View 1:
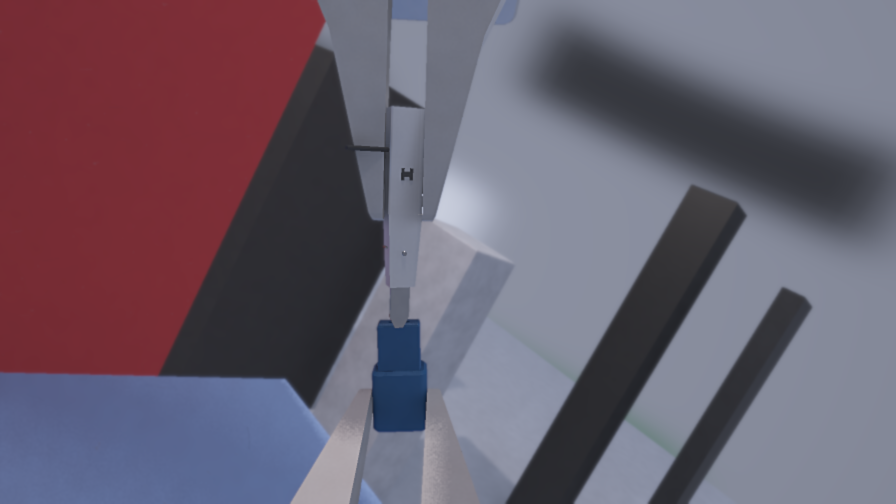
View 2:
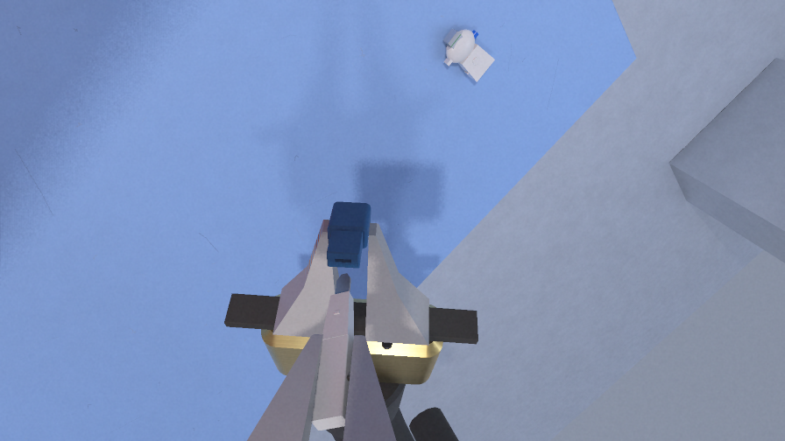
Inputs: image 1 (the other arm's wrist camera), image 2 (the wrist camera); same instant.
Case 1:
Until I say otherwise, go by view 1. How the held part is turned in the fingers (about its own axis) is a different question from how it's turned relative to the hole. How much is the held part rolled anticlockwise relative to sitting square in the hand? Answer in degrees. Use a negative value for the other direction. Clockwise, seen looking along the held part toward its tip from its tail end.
+19
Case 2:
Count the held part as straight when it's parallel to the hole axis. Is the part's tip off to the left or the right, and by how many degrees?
The left, 3°
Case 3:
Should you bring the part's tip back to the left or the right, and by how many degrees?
The right, 3°
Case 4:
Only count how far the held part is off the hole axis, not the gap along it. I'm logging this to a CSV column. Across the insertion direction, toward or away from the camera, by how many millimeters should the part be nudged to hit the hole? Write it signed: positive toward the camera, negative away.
-5.4
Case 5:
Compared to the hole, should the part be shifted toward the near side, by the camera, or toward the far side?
Toward the far side, 5.4 mm.
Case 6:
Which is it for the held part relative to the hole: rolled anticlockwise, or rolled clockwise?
anticlockwise
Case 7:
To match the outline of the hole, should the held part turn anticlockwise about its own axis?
no
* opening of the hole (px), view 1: [398, 322]
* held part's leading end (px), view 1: [398, 327]
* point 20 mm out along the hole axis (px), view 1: [396, 238]
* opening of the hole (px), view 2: [343, 260]
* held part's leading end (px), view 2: [344, 274]
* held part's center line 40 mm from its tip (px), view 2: [333, 388]
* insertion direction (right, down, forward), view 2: [0.04, -0.58, 0.81]
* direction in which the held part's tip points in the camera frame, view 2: [-0.01, -0.60, 0.80]
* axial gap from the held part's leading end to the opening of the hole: 0.2 mm
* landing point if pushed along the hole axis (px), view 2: [344, 273]
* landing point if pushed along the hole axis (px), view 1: [398, 328]
